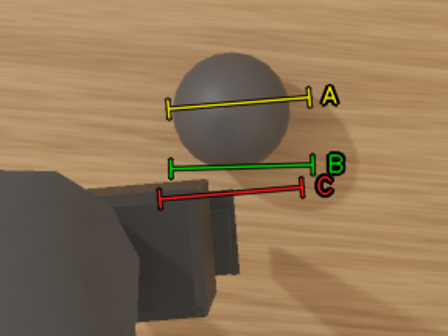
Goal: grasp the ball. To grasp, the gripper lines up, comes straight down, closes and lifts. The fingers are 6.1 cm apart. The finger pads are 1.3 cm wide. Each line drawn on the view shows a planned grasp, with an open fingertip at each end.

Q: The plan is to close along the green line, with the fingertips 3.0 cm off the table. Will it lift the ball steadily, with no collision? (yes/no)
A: no
